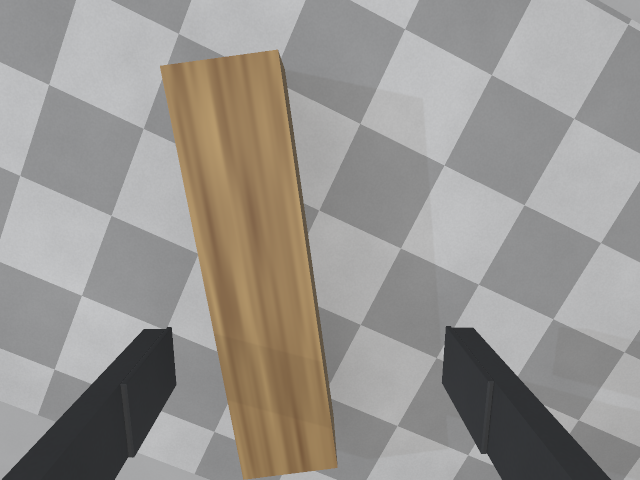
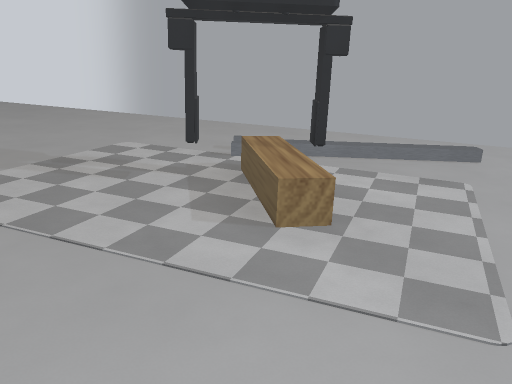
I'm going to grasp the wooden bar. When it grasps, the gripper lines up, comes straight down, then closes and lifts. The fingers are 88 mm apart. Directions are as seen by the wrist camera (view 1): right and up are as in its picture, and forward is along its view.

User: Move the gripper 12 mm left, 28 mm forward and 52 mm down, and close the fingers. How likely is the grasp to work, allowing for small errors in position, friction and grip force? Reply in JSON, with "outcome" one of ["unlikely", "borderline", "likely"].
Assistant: {"outcome": "borderline"}
